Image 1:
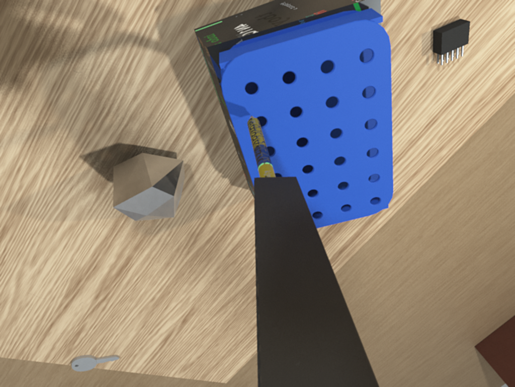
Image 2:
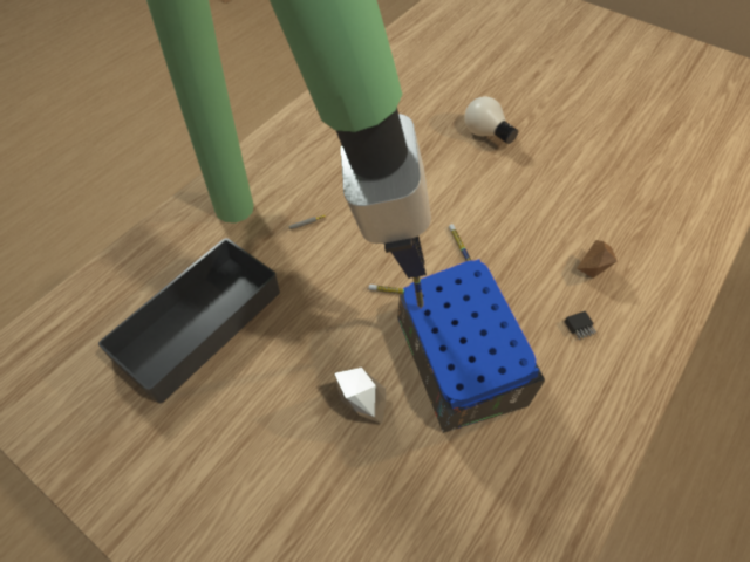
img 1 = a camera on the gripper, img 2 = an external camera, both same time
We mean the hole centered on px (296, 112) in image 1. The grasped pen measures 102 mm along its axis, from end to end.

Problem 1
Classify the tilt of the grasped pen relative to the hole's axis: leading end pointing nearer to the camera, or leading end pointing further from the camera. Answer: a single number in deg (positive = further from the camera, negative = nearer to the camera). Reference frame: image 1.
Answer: 0
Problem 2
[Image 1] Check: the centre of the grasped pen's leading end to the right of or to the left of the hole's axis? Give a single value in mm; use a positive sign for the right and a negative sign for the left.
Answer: -26.7
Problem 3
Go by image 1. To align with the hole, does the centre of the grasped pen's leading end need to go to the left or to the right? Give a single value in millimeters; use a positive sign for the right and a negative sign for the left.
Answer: +26.7
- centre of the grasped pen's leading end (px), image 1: (251, 116)
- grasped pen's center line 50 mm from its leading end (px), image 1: (263, 160)
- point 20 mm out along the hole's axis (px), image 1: (302, 128)
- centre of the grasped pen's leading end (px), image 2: (421, 308)
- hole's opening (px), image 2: (446, 305)
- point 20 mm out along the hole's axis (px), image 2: (445, 296)
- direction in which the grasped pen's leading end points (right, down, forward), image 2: [0.16, 0.52, 0.84]
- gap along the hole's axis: 1.4 mm
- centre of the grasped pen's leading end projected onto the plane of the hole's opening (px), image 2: (421, 309)
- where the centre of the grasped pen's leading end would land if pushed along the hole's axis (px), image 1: (251, 115)
